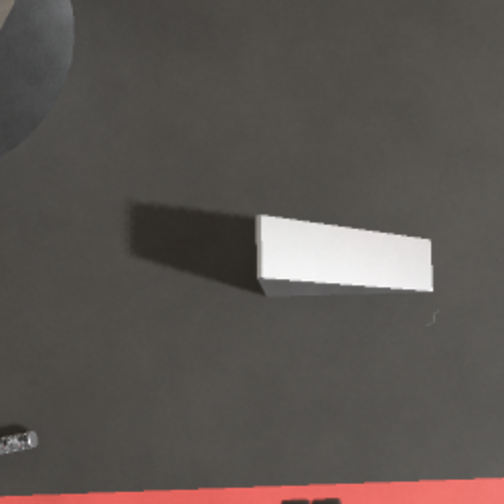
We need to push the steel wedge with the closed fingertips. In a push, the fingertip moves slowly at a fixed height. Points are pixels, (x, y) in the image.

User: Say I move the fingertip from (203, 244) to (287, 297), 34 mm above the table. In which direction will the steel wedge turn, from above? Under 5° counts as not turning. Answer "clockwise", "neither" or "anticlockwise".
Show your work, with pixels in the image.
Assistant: In the image, it goes mostly right.
The center of mass is at (325, 262). Projected to the push's height, it's at (326, 252).
The push's line passes below the center of mass.
Pushing right, below the center of mass, turns it counterclockwise.
Answer: anticlockwise
